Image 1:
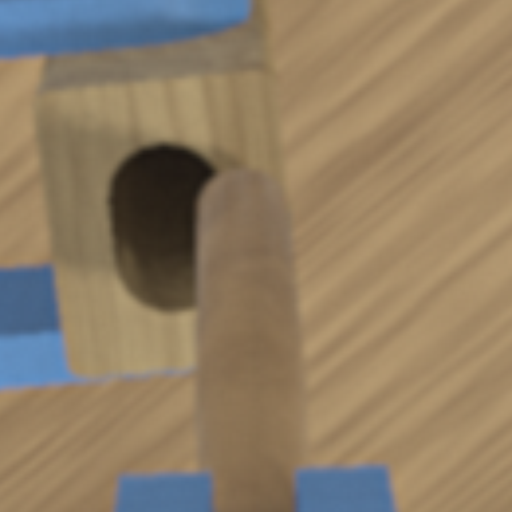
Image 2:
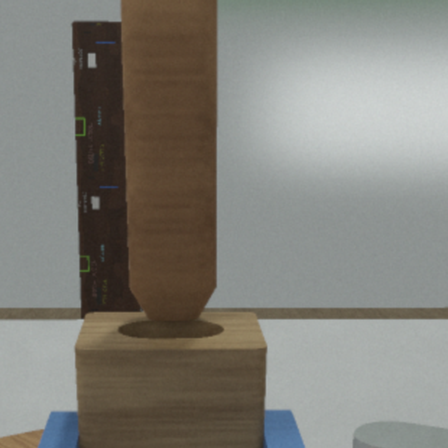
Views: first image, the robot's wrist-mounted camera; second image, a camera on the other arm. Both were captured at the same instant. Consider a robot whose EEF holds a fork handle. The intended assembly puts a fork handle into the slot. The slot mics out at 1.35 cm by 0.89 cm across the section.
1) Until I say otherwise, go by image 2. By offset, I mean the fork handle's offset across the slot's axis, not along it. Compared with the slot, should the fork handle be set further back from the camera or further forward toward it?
Further forward
